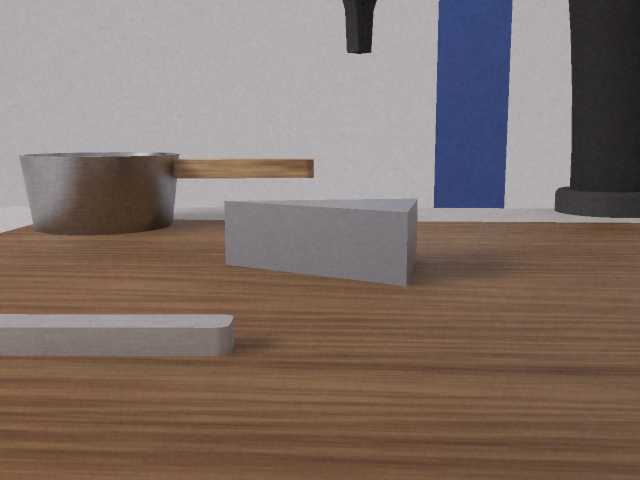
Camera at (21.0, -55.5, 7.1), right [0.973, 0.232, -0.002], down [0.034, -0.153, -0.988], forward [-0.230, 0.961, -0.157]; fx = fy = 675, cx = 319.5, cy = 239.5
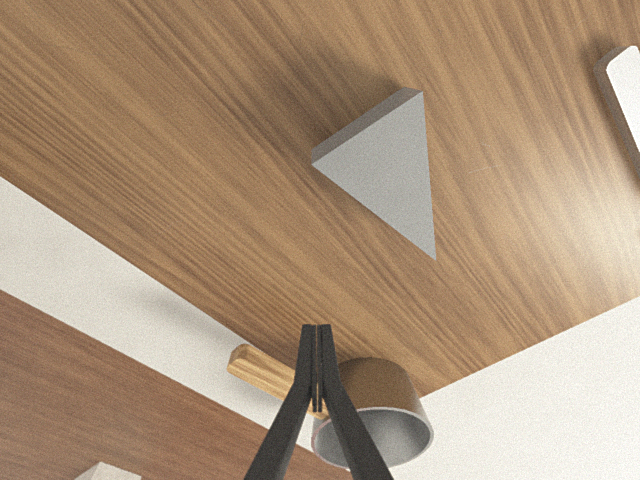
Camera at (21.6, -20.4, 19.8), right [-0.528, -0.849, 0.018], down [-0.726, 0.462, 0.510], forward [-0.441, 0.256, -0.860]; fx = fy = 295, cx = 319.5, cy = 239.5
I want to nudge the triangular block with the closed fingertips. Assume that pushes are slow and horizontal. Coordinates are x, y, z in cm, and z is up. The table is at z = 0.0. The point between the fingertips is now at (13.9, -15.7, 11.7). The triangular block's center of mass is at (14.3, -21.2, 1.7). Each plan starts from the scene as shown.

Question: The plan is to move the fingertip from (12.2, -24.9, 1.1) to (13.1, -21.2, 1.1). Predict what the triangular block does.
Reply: It slides, and turns clockwise by about 25° (seen from above).

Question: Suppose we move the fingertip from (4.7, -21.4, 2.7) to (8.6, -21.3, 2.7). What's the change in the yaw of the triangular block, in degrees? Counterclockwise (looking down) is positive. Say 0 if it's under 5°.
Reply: 0

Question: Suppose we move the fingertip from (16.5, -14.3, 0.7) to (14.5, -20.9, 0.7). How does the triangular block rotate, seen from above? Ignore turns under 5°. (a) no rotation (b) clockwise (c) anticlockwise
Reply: b

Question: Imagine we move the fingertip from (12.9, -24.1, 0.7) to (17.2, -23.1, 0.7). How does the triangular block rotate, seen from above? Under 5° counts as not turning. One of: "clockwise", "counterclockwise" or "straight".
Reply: counterclockwise

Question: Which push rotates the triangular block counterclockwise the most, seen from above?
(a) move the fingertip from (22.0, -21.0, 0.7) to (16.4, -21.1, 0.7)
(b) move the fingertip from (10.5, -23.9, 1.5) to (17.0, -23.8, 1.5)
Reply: (b)
